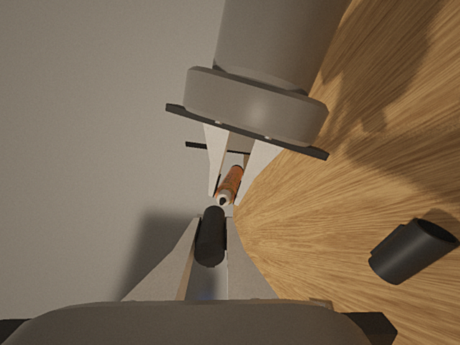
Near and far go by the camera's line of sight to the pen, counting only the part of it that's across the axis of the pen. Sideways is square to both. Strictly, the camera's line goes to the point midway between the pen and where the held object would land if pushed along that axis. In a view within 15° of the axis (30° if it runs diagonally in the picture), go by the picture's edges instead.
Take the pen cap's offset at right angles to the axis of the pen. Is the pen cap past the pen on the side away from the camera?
Yes

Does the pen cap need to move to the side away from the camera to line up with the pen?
No

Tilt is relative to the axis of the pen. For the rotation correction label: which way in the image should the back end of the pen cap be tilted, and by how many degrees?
Left, 11°

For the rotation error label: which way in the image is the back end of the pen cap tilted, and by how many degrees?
Right, 11°

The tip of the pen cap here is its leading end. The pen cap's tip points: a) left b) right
a
